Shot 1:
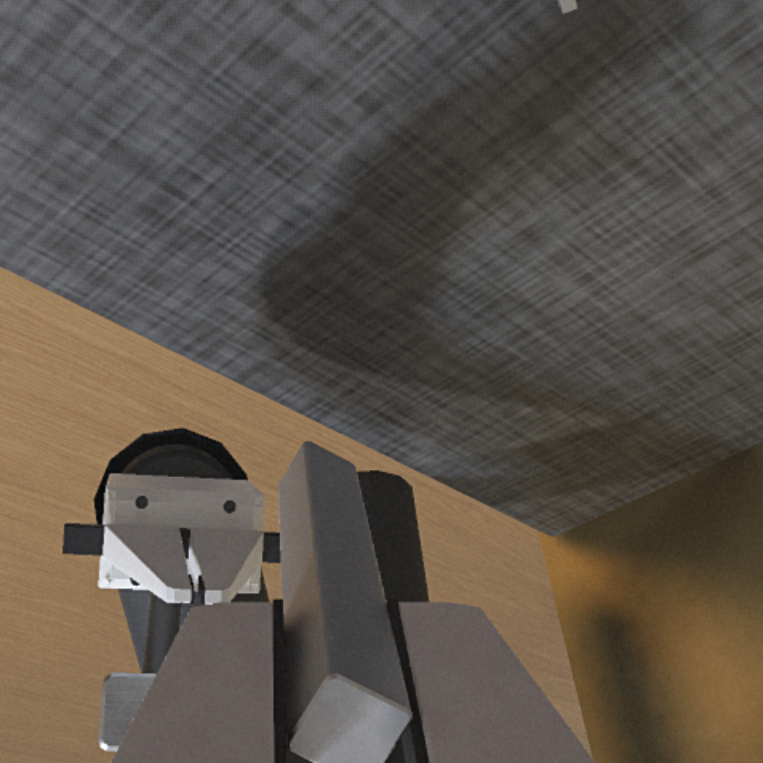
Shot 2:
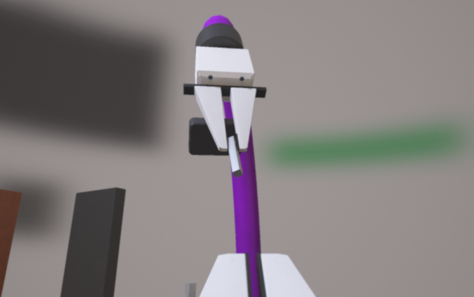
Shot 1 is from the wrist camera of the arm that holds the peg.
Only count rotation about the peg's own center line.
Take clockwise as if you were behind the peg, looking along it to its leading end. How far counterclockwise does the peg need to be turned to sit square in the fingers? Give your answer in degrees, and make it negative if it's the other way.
29
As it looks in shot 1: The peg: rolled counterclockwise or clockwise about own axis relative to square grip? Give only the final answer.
Clockwise
